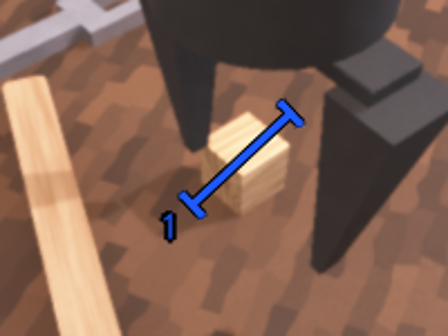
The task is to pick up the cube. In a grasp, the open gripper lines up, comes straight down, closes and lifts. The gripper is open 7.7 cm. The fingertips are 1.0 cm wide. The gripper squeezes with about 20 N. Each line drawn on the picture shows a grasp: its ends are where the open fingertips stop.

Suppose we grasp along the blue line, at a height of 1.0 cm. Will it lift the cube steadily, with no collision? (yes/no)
yes
